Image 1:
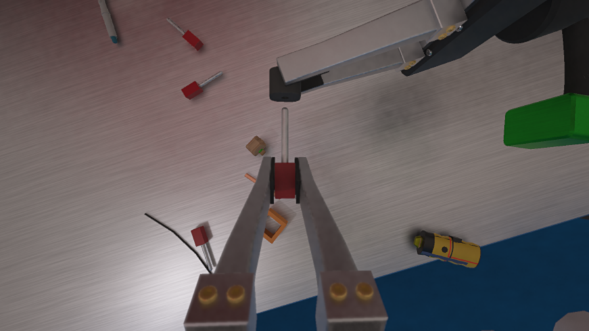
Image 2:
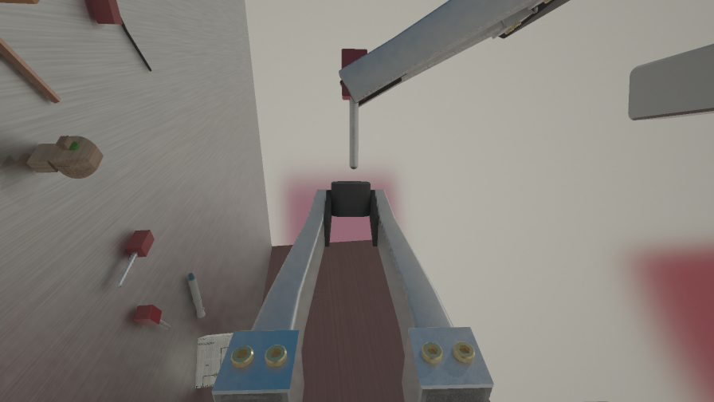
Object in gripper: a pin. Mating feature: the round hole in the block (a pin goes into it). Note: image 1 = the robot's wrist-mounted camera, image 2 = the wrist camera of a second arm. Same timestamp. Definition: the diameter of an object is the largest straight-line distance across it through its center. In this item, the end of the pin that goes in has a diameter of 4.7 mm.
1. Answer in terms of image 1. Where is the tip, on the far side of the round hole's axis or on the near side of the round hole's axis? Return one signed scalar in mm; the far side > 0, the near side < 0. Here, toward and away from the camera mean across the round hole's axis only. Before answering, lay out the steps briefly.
Image 1: tip at (284, 107), round hole at (285, 97)
Image 2: tip at (353, 169), round hole at (349, 182)
Let g be the gap along the axis, d the offset away from image 1's camera, and s the offset to the right in image 1
s ≈ -0.1 mm
In image 1 it looks 6.0 mm out along the axis: 0.96 g + 0.29 d = 6.0
In image 2 it looks 2.2 mm across the axis (right is positive): -1.0 d + 0.02 s = 2.2
Solving: g = 6.9 mm, d = -2.2 mm
So: -2.2

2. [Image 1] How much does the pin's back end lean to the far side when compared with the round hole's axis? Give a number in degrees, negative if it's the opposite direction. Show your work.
If it were straight, the pin would be seen about 75° from end-on
It's seen about 75° from end-on
Its back end leans 75 - 75 = 0°
So: 0

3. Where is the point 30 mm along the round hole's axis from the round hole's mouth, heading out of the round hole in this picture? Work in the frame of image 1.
(284, 143)

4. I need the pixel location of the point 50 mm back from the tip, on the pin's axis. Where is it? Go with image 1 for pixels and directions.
(284, 184)

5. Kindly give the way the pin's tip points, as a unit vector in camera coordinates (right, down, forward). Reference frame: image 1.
[0.00, -1.00, 0.06]

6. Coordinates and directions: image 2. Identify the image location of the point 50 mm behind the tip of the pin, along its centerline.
(354, 70)

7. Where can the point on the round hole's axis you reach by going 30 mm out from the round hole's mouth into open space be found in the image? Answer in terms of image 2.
(349, 124)

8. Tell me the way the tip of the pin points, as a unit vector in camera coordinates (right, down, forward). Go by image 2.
[-0.01, 0.99, 0.12]

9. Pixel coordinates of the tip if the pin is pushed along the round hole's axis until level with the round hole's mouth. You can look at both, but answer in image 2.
(353, 182)

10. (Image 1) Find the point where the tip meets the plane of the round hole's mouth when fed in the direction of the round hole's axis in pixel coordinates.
(284, 96)

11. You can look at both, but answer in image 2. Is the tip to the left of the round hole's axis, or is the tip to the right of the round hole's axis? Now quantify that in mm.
Right, 2.2 mm

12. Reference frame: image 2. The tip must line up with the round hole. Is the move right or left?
Left
